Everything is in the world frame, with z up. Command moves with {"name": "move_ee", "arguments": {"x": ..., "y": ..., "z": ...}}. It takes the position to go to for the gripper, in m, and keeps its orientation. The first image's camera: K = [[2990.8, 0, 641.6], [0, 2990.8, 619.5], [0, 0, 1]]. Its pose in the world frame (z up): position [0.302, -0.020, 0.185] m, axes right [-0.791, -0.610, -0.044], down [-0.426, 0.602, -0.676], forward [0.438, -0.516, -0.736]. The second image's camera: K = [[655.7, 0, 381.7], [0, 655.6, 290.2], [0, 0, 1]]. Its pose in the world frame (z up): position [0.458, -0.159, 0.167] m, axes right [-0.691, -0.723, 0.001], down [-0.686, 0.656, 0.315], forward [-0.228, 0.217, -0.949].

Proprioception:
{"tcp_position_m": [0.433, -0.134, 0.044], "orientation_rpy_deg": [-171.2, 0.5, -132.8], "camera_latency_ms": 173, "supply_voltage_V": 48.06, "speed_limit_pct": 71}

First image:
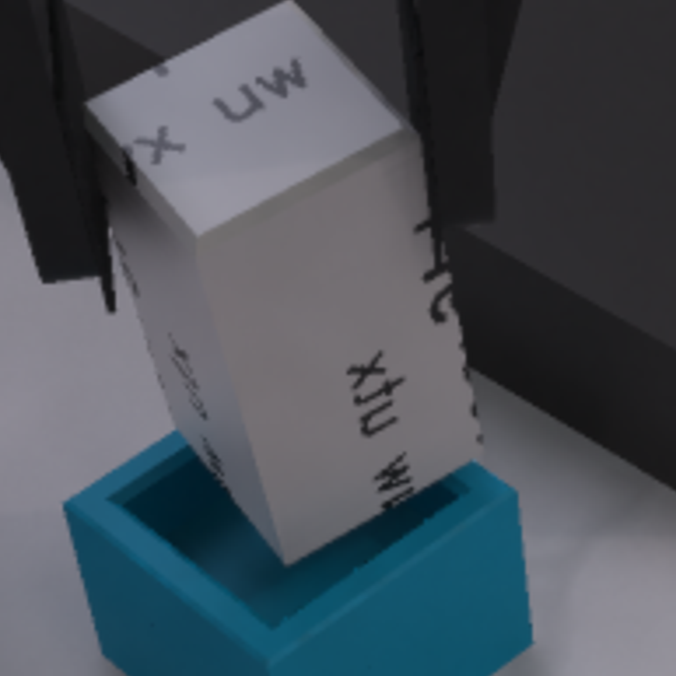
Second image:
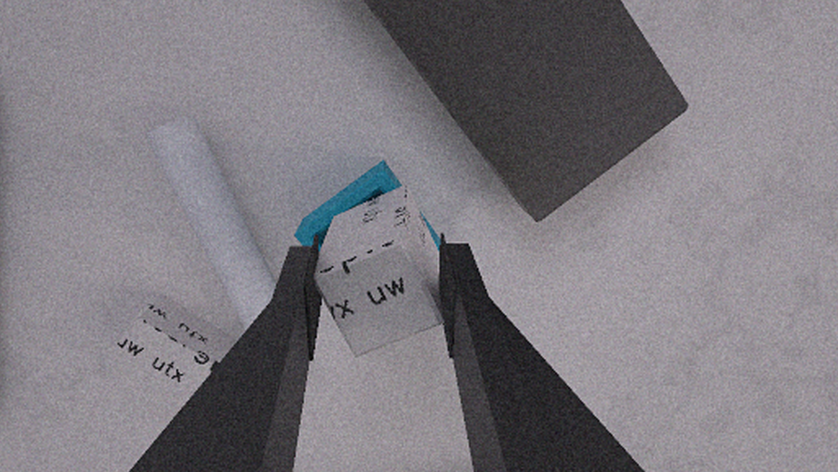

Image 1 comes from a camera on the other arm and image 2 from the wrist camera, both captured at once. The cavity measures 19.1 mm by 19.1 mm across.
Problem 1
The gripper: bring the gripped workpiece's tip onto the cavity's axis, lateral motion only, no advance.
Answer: {"name": "move_ee", "arguments": {"x": 0.433, "y": -0.129, "z": 0.044}}
